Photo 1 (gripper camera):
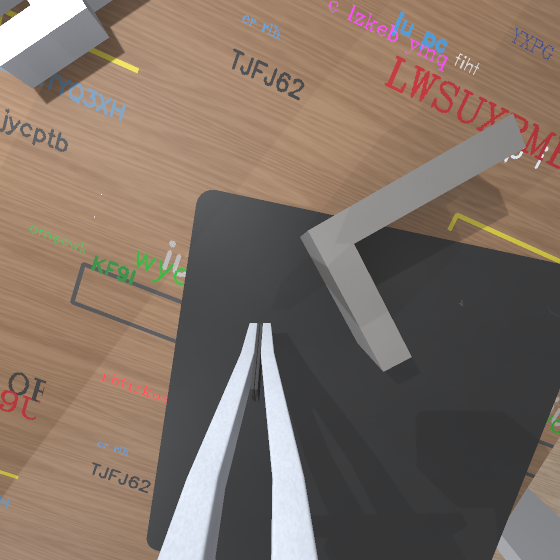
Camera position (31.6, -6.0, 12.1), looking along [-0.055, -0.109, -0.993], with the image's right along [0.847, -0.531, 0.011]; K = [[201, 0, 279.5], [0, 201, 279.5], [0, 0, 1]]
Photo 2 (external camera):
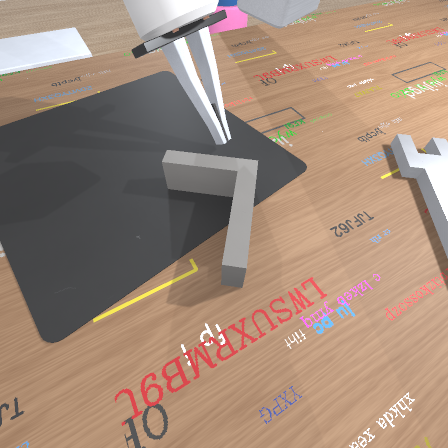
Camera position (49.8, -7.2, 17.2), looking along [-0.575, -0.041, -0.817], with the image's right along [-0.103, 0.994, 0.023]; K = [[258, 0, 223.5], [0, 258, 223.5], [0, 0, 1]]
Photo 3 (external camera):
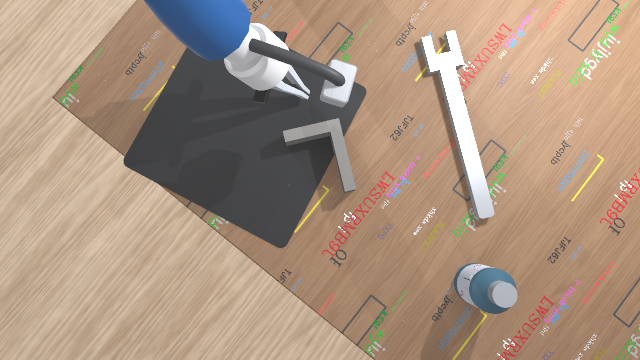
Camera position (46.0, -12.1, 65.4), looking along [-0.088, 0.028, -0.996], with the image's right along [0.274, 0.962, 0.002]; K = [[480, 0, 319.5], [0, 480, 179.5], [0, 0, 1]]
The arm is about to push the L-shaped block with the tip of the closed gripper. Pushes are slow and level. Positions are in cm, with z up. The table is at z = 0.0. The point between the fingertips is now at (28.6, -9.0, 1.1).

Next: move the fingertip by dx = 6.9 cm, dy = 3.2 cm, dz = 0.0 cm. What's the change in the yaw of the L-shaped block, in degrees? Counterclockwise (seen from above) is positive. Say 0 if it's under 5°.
-20
